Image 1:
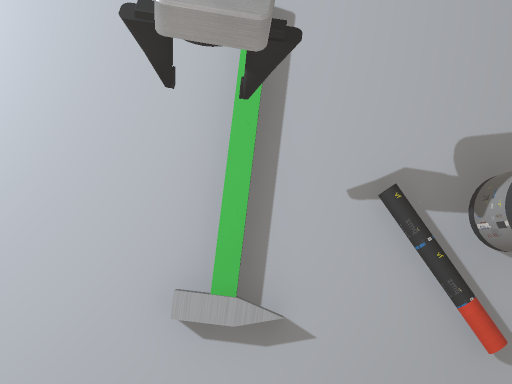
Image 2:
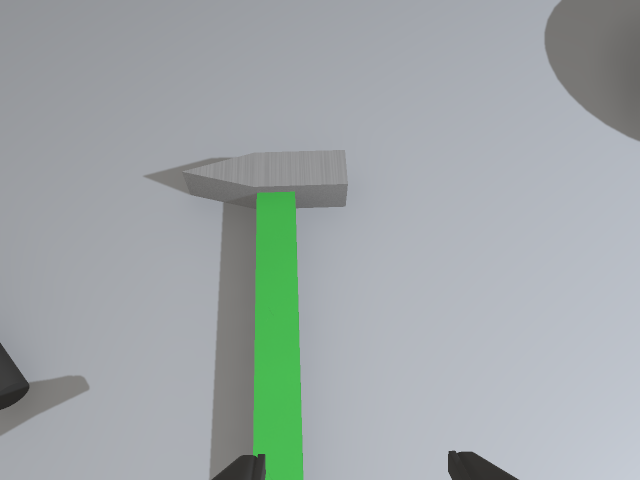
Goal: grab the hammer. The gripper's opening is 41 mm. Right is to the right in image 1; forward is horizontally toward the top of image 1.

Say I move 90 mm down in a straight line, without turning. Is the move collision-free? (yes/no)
no
